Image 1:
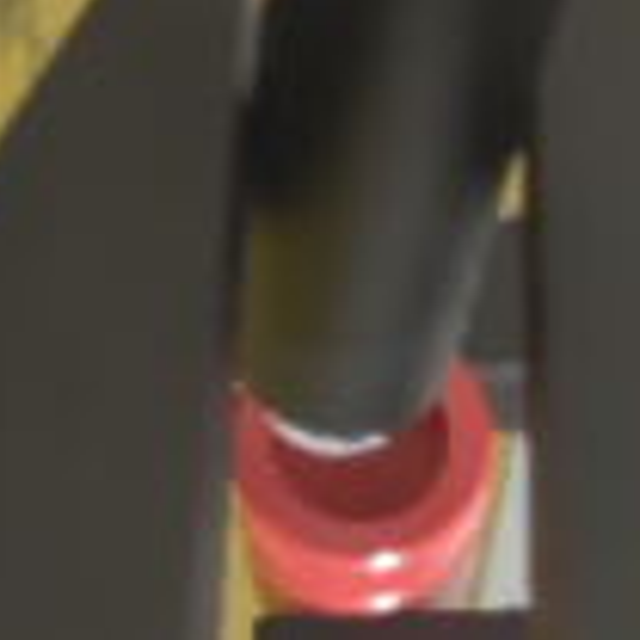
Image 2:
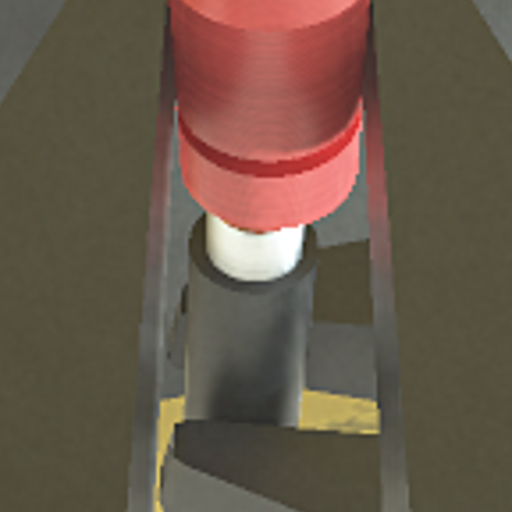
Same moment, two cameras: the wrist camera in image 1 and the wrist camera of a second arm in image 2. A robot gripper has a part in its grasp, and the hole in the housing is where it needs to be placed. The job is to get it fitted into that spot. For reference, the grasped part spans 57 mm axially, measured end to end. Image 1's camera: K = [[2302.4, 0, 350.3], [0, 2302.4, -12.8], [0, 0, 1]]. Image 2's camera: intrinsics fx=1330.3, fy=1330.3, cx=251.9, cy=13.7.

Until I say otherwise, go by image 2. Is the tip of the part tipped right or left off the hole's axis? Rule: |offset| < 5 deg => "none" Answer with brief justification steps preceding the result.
Tip at (257, 198)
30 mm back along its center line: (242, 407)
If it were straight, that would be at (258, 385)
The difference has a component of 16.5 px left
At about 9.81 px/mm, that's 16.5 / 9.81 = 1.7 mm
Its back end leans asin(1.7 / 30) = 3° that way, so its tip points right
=> none

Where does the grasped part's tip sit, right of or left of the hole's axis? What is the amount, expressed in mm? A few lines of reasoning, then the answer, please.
Tip at (257, 198), hole at (268, 162)
Gap along the axis ≈ 6.4 mm
Pushed straight in, it lands at (256, 149)
Its miss has a component of 11.9 px left
Scale that way ≈ 11.94 px/mm
Offset = 11.9 / 11.94 = 1.0 mm
=> 1.0 mm left

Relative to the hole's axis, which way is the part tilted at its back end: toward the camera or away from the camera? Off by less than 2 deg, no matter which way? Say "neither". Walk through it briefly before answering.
Tip at (257, 198)
30 mm back along its center line: (242, 407)
If it were straight, that would be at (258, 385)
The difference has a component of 22.4 px toward the camera
At about 8.73 px/mm, that's 22.4 / 8.73 = 2.6 mm
Its back end leans asin(2.6 / 30) = 5° that way, so its tip points away from the camera
=> Toward

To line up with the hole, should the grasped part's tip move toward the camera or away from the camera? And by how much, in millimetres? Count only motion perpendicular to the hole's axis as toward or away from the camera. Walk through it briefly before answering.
Image 2: tip at (257, 198), hole at (268, 162)
Image 1: tip at (334, 378), hole at (360, 435)
Let g be the gap along the axis, d the offset away from image 2's camera, and s the offset to the right in image 2
s ≈ -1.0 mm
In image 2 it looks 3.1 mm out along the axis: 0.65 g - 0.76 d - 0.01 s = 3.1
In image 1 it looks -1.4 mm across the axis (right is positive): -1.0 d - 0.03 s = -1.4
Solving: g = 6.4 mm, d = 1.4 mm
=> 1.4 mm toward
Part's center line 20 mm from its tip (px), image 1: (368, 207)
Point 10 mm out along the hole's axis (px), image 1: (360, 373)
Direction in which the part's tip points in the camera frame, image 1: [-0.08, 0.54, 0.84]
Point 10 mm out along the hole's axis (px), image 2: (268, 237)
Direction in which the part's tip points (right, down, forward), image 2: [0.05, -0.79, -0.61]
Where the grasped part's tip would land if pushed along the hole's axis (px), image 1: (335, 417)

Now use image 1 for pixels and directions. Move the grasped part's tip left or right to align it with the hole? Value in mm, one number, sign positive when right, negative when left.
1.4

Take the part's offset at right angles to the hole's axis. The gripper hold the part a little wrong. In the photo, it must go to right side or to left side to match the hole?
Right side
